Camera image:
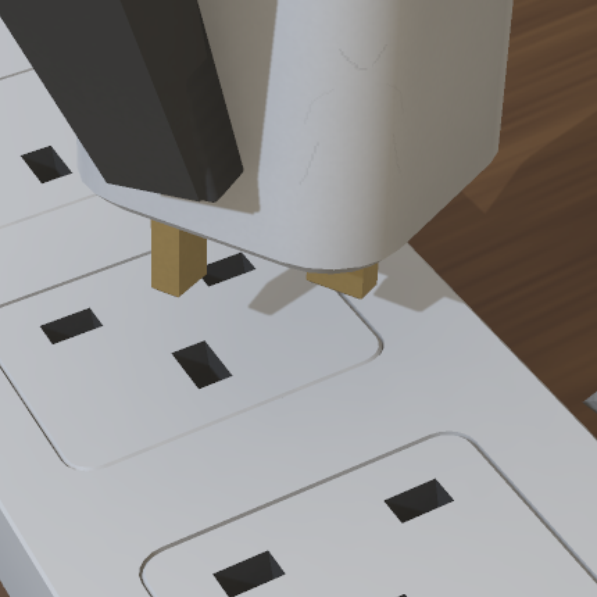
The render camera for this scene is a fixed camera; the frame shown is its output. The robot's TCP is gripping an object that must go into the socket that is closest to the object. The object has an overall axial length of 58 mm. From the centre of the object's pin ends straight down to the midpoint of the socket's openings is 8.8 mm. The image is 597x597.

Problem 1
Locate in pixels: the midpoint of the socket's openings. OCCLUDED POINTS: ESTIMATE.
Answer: x=178, y=334
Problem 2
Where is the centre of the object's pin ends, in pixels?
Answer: x=290, y=267
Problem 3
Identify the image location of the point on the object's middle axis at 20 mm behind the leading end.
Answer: x=295, y=130
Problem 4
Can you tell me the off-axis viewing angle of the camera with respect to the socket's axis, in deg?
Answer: 53
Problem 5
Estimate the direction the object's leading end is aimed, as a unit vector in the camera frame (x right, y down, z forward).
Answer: [-0.12, 0.81, 0.58]
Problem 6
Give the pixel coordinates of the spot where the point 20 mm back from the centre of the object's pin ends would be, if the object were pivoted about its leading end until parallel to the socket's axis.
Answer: x=270, y=136
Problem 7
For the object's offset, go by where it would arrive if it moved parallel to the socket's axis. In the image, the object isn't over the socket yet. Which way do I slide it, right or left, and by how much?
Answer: Left, 15.5 mm
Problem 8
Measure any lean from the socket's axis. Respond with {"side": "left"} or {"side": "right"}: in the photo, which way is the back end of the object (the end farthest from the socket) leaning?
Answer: {"side": "right"}
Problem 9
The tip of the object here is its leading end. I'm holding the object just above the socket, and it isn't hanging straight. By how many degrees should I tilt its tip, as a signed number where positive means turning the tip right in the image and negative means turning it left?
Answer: 9°
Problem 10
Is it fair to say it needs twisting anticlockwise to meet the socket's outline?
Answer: No
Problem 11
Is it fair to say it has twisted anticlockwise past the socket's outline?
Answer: Yes
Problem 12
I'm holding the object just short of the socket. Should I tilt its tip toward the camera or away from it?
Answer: Away from the camera.
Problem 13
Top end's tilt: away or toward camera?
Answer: away
